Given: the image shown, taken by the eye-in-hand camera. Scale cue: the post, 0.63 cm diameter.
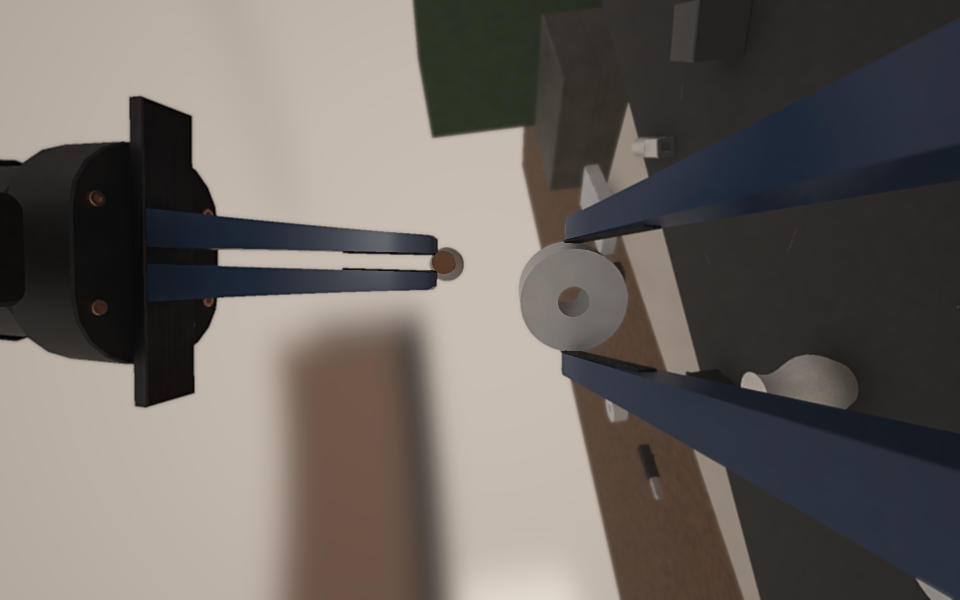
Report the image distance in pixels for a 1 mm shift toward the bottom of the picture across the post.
3.7
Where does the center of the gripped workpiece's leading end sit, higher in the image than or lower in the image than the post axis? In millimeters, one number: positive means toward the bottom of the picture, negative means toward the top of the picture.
7.0
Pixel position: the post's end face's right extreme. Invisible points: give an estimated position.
[455, 262]
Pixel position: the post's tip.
[443, 262]
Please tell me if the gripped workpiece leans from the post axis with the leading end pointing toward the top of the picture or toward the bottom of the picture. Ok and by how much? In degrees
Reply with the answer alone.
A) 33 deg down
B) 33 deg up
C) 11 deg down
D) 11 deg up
D
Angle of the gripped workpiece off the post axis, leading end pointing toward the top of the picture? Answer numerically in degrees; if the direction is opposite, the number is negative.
11
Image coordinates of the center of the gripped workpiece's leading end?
[566, 288]
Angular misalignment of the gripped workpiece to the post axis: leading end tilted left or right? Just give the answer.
right
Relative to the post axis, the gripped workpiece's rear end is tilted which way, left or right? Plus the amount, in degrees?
left, 6 deg
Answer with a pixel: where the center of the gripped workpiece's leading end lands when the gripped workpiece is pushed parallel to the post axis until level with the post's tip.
[563, 288]
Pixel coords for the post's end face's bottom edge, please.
[443, 274]
